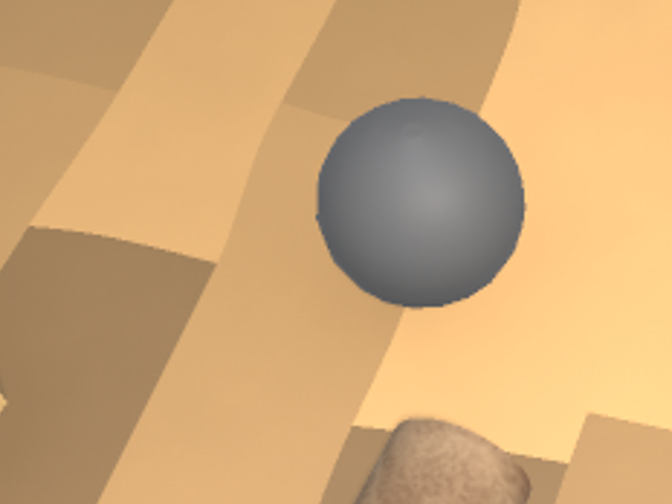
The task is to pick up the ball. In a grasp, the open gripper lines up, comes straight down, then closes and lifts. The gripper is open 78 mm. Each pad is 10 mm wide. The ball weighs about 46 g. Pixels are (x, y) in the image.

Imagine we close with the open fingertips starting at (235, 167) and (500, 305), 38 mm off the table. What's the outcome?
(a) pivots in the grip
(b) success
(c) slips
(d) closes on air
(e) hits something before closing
c
